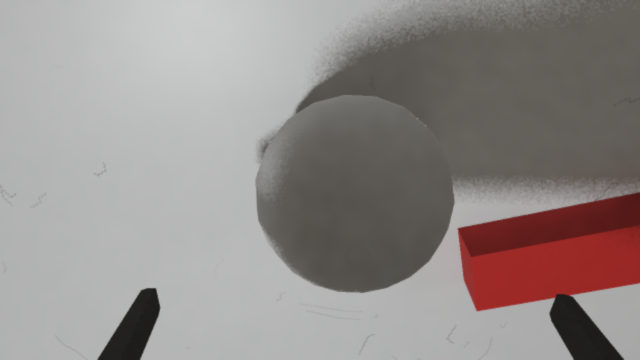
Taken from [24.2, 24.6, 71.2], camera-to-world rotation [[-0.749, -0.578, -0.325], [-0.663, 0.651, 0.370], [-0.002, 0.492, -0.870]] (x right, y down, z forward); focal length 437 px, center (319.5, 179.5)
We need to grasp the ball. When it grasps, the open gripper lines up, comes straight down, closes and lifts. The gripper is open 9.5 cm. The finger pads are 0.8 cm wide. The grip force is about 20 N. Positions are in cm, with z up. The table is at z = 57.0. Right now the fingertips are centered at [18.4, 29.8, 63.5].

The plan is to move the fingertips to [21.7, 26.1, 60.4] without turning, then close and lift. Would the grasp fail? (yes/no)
yes
